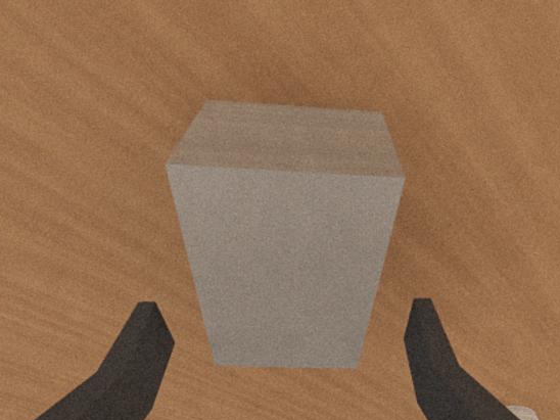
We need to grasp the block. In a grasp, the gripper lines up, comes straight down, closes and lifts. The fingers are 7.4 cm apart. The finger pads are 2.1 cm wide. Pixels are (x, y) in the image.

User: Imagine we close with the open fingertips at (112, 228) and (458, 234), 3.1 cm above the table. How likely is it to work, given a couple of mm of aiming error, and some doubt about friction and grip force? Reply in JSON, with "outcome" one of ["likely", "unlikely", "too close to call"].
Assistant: {"outcome": "too close to call"}
